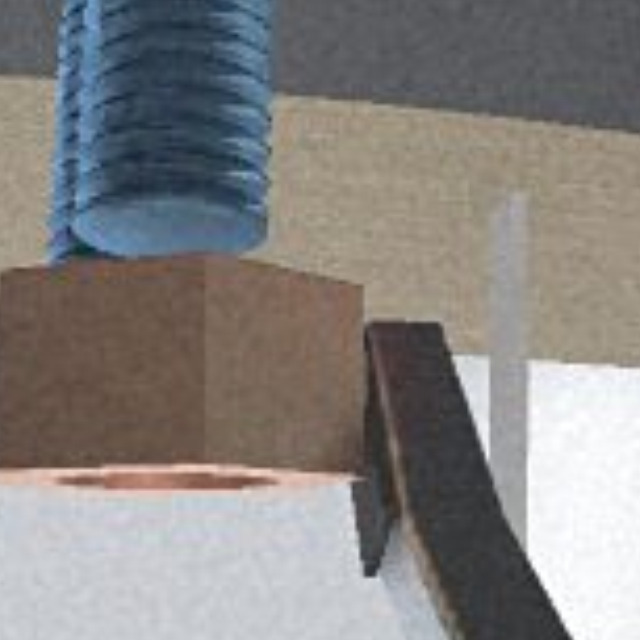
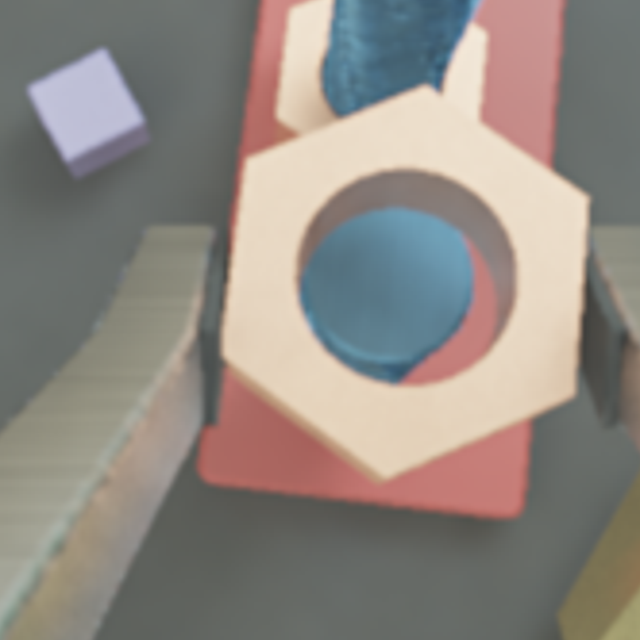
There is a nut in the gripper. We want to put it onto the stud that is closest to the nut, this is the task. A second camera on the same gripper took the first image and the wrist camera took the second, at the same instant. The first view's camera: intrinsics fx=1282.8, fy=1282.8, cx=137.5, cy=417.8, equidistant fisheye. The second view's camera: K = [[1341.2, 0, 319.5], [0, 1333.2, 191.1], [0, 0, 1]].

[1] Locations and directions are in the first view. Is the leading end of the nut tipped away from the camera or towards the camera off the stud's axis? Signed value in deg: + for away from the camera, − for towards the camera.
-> -1
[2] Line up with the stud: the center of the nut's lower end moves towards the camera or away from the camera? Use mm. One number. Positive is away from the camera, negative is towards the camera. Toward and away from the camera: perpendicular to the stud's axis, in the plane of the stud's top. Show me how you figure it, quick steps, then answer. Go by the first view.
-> Leading end at [167, 299], stud at [169, 236]
Gap along the axis ≈ 8.9 mm
Pushed straight on, it lands at [171, 223]
Its miss has a component of 13.4 px towards the camera
Scale that way ≈ 2.52 px/mm
Offset = 13.4 / 2.52 = 5.3 mm
So: 5.3
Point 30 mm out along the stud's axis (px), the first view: [157, 492]
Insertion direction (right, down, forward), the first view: [0.05, -0.99, 0.15]
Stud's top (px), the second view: [388, 275]
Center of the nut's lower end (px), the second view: [396, 305]
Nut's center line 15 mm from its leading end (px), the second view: [403, 283]
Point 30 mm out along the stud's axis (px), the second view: [413, 230]
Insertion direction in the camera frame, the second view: [-0.04, 0.23, 0.97]
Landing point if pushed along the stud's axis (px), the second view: [389, 315]
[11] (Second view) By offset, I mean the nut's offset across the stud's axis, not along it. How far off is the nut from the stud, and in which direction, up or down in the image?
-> 5.3 mm down
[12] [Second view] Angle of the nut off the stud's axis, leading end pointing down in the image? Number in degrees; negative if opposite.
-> 1
